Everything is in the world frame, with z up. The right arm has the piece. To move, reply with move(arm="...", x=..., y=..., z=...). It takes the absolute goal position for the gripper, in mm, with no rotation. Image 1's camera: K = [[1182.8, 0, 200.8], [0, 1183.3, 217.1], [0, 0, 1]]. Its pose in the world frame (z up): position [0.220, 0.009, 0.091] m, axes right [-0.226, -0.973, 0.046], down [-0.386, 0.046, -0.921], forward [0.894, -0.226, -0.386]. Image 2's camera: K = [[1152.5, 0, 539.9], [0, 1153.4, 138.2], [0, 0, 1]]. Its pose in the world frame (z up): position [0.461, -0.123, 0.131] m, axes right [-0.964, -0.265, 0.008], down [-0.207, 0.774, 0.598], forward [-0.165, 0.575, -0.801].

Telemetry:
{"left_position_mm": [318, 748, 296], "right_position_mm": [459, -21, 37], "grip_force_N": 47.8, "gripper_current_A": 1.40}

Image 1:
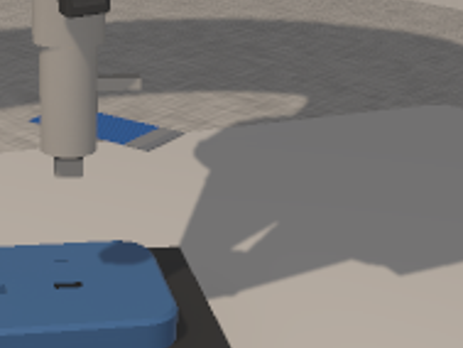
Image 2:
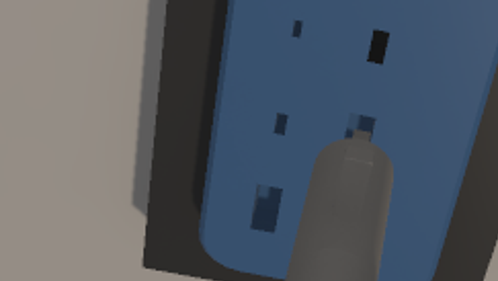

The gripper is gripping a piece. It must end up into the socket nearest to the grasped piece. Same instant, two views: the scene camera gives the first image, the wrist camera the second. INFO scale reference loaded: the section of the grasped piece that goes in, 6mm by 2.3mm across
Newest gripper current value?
1.40 A

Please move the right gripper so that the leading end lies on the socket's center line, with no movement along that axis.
move(arm="right", x=459, y=-21, z=37)
